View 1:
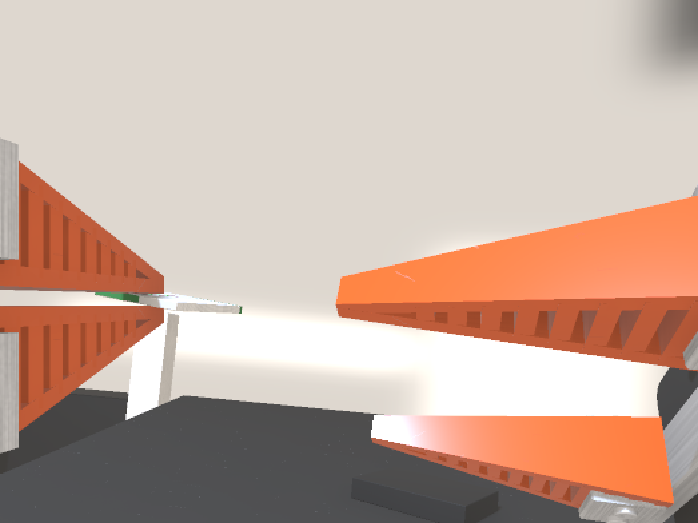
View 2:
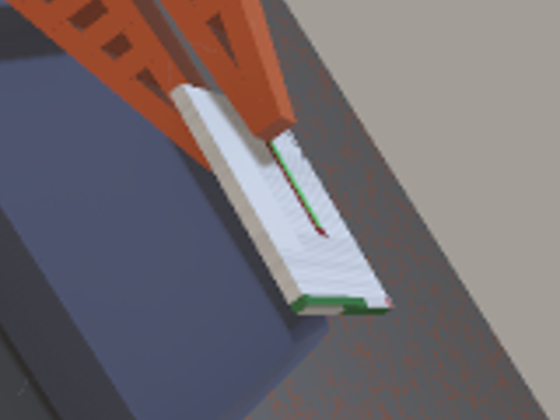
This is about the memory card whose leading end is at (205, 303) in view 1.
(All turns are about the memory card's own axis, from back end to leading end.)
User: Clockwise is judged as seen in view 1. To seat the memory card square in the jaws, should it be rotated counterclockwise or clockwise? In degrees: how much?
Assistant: Counterclockwise, 9.2 degrees
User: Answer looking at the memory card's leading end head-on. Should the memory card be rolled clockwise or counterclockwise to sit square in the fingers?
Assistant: Clockwise
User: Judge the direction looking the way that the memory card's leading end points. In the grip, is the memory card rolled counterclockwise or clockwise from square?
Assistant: Clockwise
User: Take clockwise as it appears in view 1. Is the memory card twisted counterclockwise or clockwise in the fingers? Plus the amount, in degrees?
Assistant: Clockwise, 9.2 degrees
